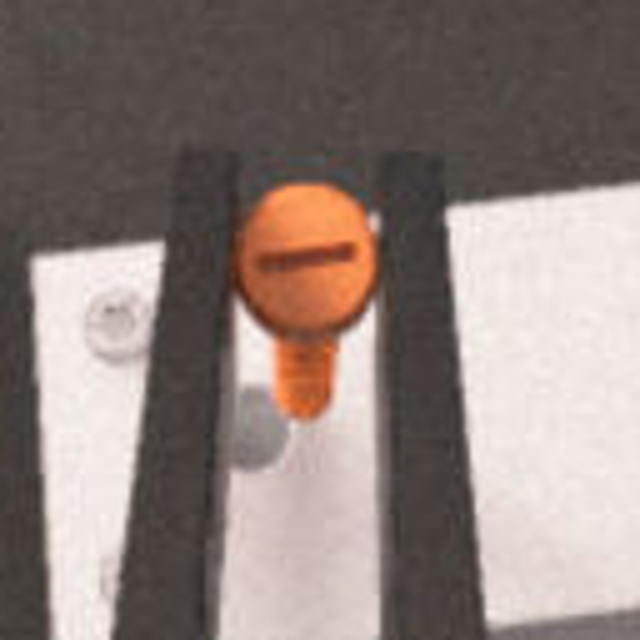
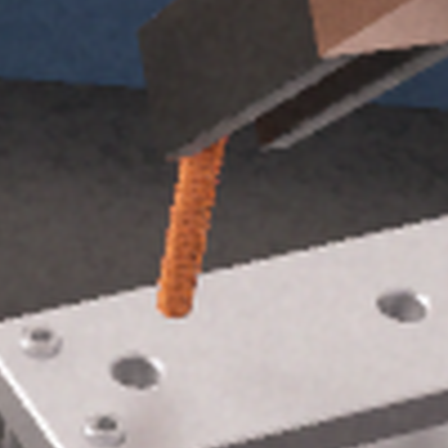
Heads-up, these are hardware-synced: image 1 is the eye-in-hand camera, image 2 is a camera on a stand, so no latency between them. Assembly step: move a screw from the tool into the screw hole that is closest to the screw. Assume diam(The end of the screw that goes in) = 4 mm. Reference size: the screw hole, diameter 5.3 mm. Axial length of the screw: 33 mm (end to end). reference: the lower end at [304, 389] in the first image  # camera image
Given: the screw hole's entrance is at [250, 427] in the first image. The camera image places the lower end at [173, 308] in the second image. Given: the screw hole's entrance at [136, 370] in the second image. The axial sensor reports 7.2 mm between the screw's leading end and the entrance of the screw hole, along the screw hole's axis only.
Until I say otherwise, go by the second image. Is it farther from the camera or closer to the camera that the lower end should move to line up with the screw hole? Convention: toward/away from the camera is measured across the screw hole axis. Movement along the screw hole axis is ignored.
closer

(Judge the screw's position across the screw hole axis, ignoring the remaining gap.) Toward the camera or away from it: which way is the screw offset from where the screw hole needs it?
Away
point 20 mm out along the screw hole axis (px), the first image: [245, 361]
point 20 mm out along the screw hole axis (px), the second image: [163, 222]
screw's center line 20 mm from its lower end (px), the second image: [202, 156]
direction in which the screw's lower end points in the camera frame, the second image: [-0.01, 0.71, 0.70]
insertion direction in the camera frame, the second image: [-0.01, 0.71, 0.70]
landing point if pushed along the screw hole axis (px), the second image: [163, 360]
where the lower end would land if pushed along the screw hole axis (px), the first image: [304, 412]
